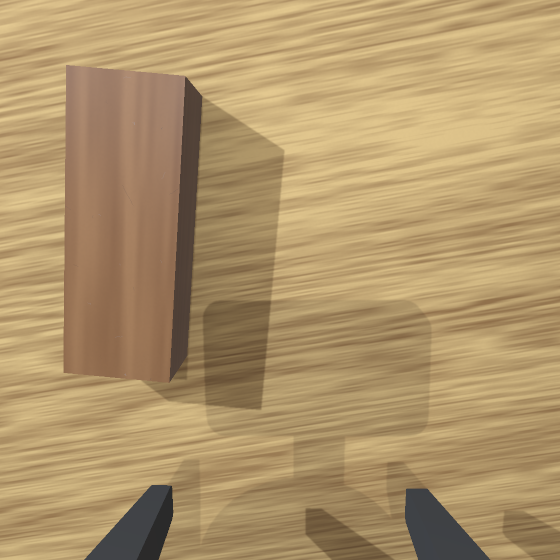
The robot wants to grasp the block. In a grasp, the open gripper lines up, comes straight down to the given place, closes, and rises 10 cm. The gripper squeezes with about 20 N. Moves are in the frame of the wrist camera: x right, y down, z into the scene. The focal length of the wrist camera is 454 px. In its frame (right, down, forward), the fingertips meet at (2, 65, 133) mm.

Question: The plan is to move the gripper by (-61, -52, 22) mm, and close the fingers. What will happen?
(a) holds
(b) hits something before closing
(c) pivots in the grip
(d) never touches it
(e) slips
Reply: a
